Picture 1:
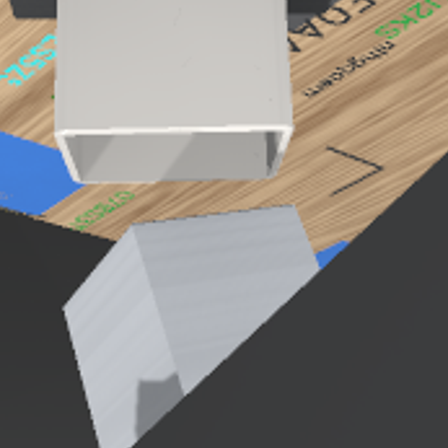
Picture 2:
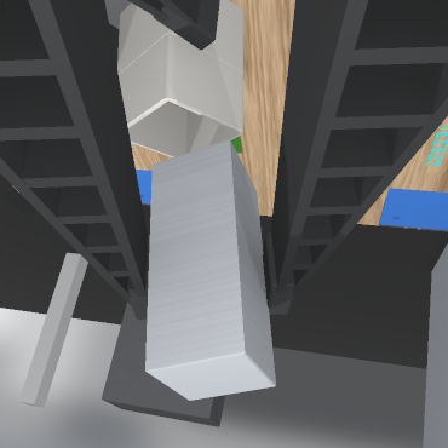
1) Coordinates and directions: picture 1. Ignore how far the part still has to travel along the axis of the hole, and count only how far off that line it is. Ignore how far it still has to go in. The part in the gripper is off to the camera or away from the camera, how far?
Away from the camera, 12.0 mm.
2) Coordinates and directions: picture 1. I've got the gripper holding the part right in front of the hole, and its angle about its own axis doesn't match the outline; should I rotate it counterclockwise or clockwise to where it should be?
Rotate it 27° counterclockwise.
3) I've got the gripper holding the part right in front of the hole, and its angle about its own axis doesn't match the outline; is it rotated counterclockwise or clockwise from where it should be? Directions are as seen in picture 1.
It's rotated 27° clockwise from where it should be.
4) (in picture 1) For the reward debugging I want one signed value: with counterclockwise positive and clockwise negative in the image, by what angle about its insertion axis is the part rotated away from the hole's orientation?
-27°
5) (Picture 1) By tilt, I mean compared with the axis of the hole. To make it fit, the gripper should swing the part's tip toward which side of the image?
Right
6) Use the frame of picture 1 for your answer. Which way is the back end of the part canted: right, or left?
It's canted right.
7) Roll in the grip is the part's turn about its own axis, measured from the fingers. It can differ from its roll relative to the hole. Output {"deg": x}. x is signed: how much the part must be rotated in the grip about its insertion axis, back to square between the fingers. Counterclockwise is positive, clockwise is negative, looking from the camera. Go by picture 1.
{"deg": -21}
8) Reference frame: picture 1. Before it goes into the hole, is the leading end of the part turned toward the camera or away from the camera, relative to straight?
away
